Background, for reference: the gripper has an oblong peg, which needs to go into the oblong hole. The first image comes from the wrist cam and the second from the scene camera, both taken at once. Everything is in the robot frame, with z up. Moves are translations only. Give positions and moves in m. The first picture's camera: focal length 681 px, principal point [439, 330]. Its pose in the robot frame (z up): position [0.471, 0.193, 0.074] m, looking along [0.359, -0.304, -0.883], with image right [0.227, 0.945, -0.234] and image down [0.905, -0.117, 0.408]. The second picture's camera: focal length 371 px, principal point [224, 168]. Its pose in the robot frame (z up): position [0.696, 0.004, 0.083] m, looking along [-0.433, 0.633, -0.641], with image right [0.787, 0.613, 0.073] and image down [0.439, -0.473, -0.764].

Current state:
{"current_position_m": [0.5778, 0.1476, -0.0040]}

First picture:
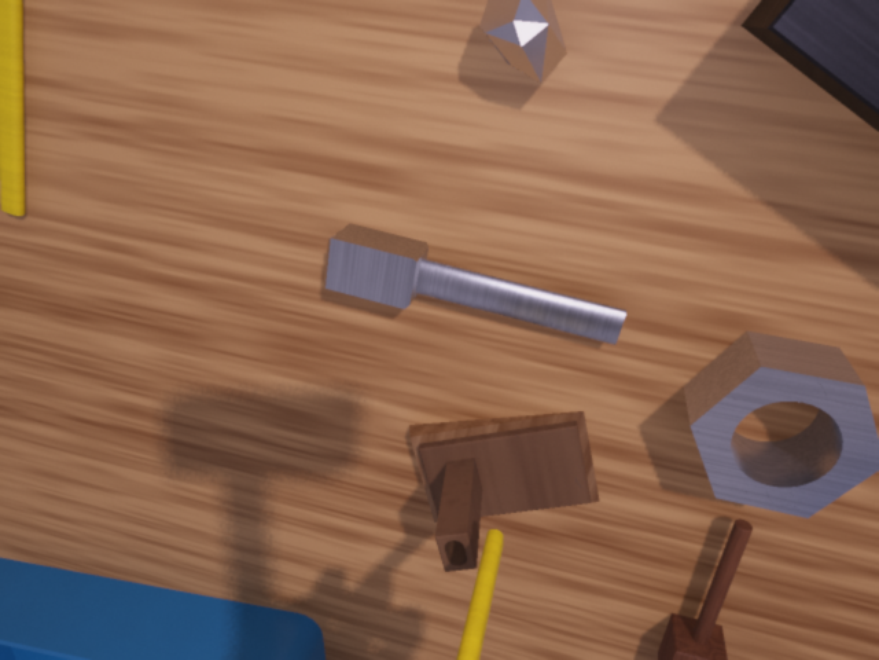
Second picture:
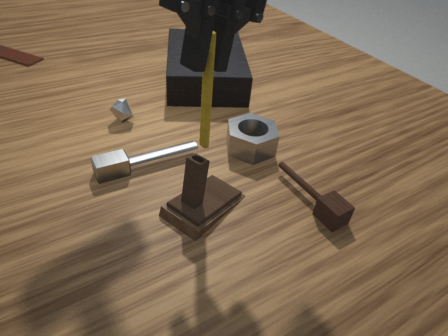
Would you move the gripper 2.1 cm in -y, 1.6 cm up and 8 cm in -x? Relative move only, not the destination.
[-0.0800, -0.0210, 0.0160]
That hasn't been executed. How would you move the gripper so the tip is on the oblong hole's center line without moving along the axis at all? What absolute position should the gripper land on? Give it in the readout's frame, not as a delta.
[0.5829, 0.1365, -0.0025]
